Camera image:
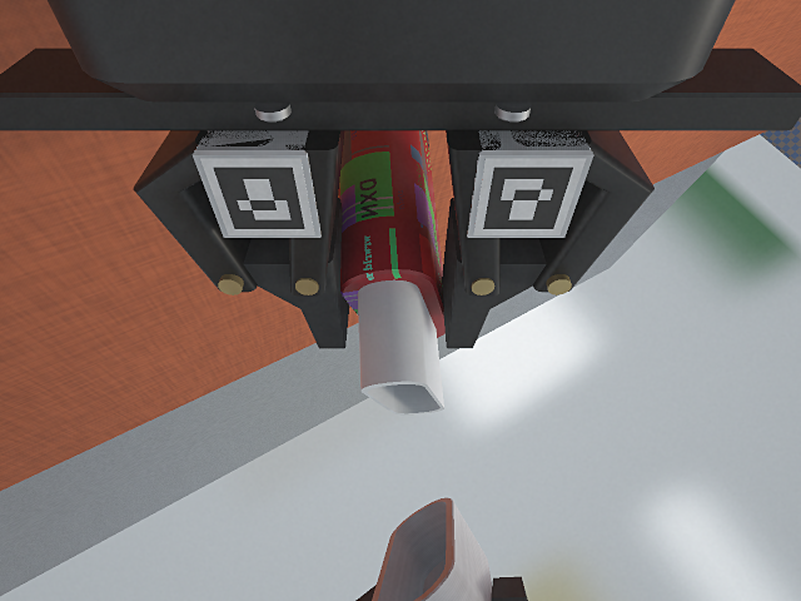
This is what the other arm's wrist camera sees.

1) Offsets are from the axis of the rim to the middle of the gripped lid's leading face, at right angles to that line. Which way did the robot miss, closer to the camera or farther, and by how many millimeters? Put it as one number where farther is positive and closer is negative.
+5.7 mm
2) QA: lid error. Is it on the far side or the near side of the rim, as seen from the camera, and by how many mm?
Far side, 5.7 mm
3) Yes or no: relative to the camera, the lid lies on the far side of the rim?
Yes
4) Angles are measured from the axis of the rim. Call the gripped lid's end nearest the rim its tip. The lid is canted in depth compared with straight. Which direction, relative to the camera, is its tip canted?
Toward the camera
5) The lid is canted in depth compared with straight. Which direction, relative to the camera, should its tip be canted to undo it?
Away from the camera
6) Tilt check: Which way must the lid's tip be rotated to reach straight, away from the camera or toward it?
The tip must be rotated 15.1° away from the camera.
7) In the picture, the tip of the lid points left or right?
left
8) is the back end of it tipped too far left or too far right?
right
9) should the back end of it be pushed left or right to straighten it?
left
